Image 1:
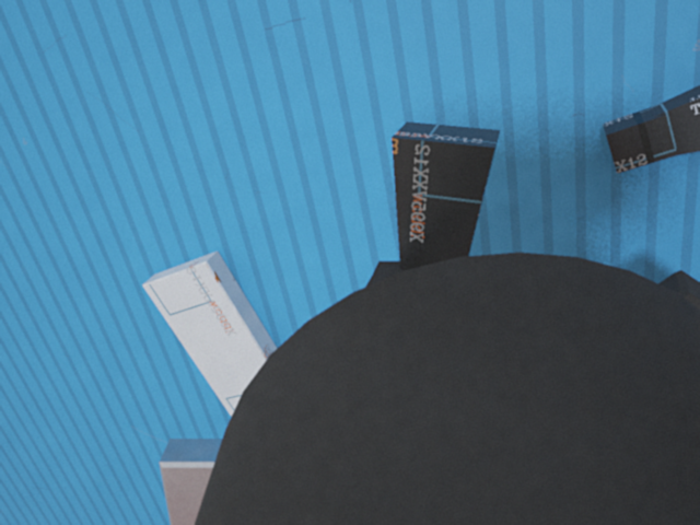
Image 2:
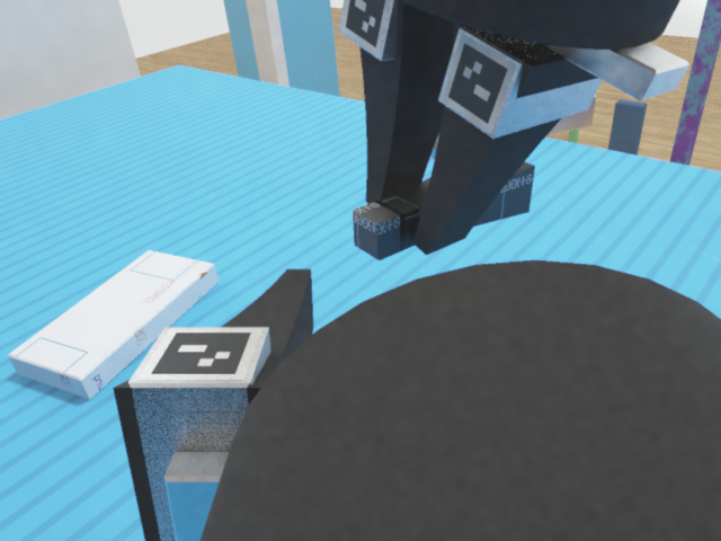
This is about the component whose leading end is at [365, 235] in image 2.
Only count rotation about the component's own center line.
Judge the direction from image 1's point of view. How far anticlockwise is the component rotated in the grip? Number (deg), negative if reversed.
-16
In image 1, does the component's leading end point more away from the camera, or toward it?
away
